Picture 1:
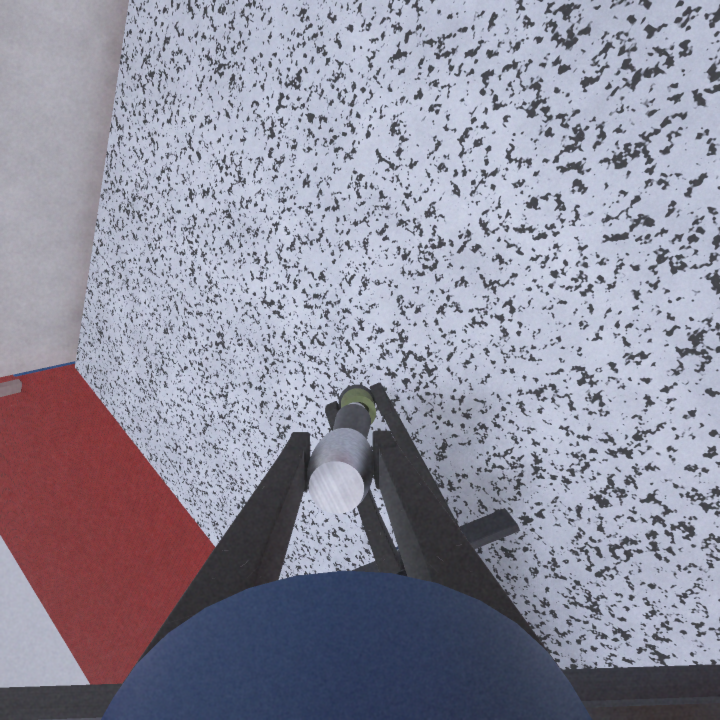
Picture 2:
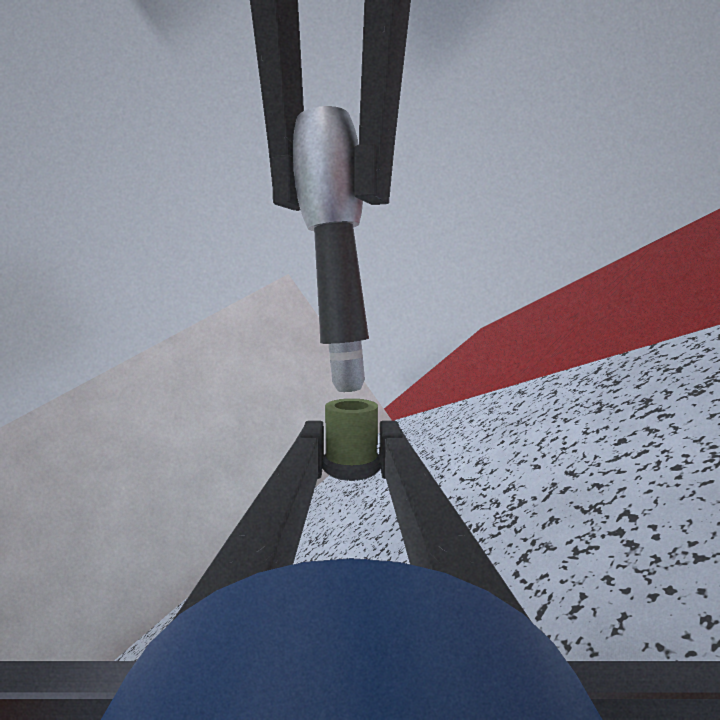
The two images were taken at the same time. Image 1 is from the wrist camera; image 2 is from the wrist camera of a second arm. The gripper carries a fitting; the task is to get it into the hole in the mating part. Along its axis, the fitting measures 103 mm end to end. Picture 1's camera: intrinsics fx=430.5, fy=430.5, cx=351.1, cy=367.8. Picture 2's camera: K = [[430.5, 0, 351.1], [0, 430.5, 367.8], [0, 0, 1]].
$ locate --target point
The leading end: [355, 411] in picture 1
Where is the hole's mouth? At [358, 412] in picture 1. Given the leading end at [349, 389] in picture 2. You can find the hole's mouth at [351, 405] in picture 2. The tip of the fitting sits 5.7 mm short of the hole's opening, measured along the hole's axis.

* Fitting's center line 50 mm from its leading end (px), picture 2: [337, 263]
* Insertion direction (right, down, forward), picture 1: [-0.03, -0.17, 0.99]
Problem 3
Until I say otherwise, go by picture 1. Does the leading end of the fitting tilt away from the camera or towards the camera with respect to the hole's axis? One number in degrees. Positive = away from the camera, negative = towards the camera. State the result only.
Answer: 1
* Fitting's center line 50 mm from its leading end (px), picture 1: [348, 439]
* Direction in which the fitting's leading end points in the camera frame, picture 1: [0.08, -0.16, 0.98]
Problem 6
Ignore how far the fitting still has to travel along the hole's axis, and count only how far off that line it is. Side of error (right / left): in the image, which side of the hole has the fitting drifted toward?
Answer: Left
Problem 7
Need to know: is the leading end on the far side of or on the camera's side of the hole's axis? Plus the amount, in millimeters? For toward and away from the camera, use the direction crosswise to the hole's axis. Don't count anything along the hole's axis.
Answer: Camera's side, 2.6 mm
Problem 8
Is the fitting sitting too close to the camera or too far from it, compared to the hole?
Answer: Too close
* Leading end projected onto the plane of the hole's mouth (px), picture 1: [355, 409]
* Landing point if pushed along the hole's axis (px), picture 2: [349, 403]
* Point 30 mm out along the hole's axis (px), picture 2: [351, 330]
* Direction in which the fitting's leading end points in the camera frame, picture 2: [0.09, 0.98, 0.15]
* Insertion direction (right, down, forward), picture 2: [0.00, 0.98, 0.19]
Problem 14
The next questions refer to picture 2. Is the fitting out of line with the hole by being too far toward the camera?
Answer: No
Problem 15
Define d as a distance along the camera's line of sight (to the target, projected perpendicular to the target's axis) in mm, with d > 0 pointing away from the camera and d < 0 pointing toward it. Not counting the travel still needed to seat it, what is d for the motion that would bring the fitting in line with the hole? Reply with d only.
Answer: -2.9
